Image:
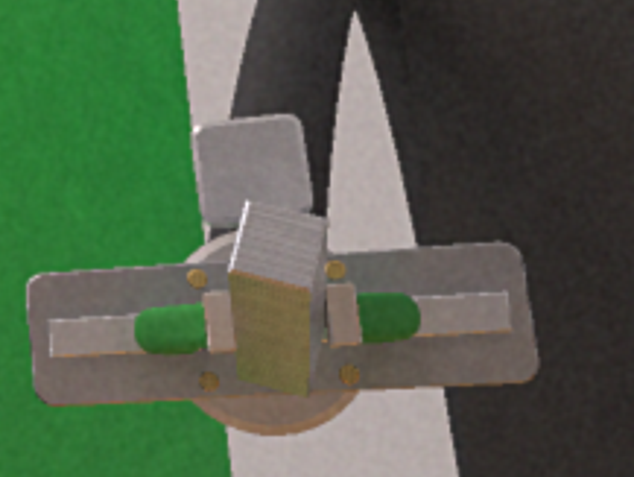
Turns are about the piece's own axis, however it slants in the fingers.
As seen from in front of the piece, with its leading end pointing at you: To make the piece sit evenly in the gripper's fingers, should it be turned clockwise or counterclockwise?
Counterclockwise

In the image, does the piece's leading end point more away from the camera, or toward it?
Toward

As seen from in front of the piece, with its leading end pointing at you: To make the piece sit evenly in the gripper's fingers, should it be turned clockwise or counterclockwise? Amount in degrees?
Counterclockwise, 20°
